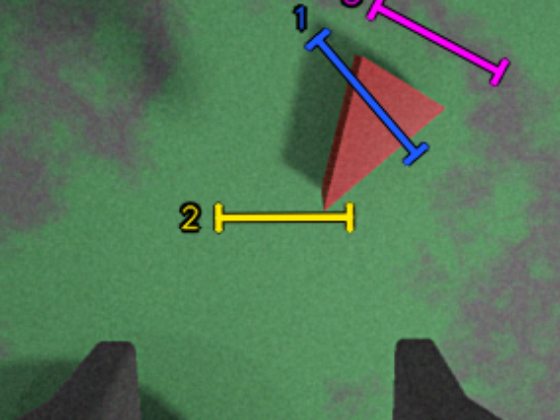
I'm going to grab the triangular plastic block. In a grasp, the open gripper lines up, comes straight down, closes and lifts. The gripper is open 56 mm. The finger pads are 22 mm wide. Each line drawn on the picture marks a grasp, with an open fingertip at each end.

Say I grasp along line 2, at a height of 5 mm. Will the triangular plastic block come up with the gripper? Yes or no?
No
